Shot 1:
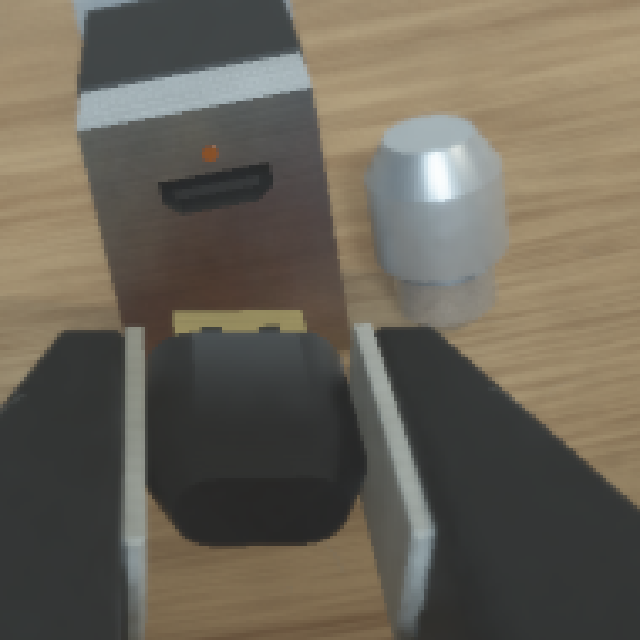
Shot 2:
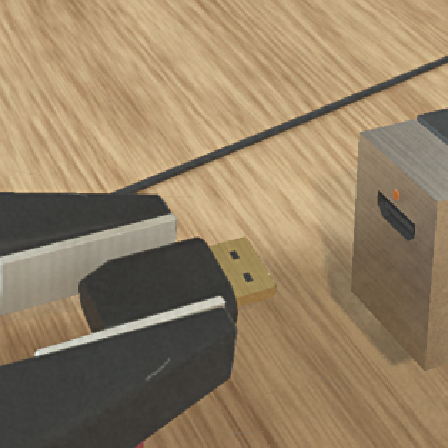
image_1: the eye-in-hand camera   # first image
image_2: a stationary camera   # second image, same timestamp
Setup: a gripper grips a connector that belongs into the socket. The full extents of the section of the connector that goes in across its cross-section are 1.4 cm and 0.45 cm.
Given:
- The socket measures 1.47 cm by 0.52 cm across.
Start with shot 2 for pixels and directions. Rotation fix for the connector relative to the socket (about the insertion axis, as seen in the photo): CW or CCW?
CCW

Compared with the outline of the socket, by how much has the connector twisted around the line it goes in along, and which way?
Clockwise, 11°.

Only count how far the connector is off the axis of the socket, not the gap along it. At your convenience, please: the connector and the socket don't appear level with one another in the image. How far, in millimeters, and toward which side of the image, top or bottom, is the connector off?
Toward the bottom, 2 mm

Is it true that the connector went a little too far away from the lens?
Yes

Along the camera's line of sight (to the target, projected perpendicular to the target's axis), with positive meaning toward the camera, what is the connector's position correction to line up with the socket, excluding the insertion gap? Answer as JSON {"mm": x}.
{"mm": 2}

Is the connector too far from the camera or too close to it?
Too far from the camera, by 2 mm.
